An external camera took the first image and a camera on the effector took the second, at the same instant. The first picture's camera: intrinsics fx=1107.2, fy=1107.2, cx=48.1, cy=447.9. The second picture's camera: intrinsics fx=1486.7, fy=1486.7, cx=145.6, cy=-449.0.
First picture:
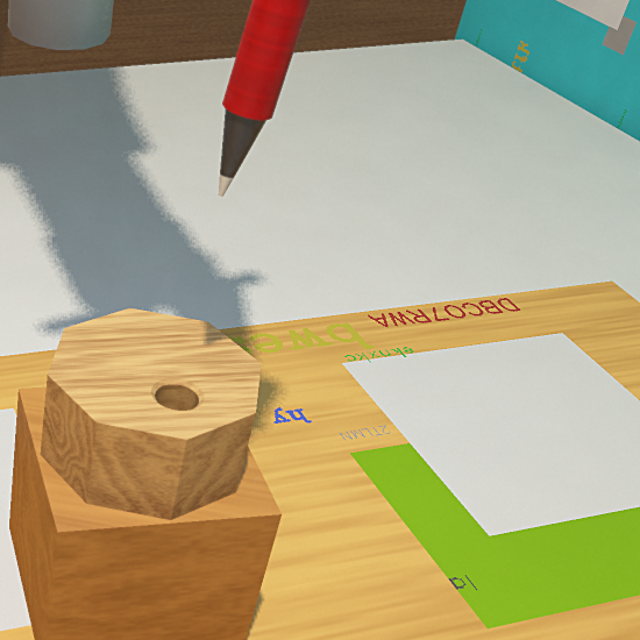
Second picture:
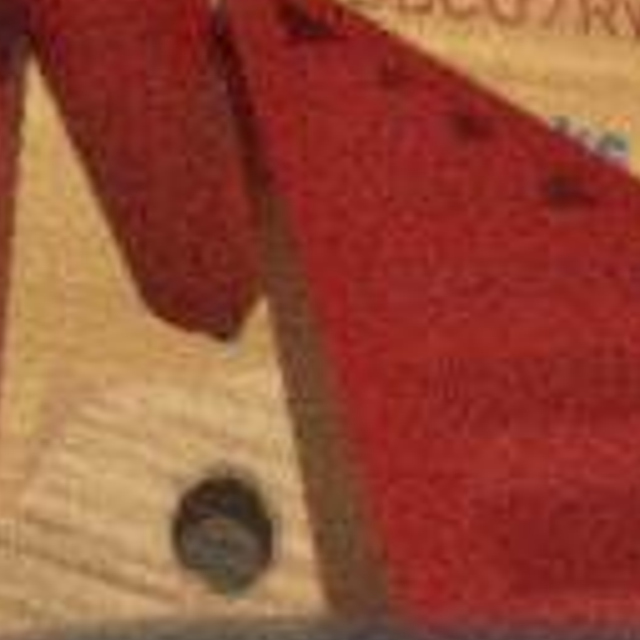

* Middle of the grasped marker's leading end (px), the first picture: (220, 195)
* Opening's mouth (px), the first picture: (177, 394)
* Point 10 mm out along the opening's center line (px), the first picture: (182, 366)
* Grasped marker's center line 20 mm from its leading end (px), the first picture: (244, 120)
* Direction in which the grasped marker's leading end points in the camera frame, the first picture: [-0.20, 0.79, 0.58]
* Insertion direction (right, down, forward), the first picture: [-0.07, 0.76, 0.64]
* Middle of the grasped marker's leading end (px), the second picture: (231, 341)
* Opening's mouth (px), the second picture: (222, 531)
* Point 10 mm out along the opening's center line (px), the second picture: (224, 511)
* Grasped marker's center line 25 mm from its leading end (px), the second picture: (198, 244)
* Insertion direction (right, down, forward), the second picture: [0.01, 0.71, 0.70]
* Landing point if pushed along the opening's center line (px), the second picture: (217, 514)
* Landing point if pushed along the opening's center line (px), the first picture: (182, 397)
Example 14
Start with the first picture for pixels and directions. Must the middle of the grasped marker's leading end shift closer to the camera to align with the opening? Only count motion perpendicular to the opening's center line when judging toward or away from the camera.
No
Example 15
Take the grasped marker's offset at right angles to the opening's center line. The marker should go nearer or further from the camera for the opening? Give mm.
Further, 1.2 mm.
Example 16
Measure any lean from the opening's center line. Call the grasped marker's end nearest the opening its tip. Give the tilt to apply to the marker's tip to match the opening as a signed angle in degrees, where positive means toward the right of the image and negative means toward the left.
+6°
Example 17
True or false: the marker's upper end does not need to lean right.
true
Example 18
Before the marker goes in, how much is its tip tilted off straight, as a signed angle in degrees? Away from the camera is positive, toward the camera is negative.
-5°
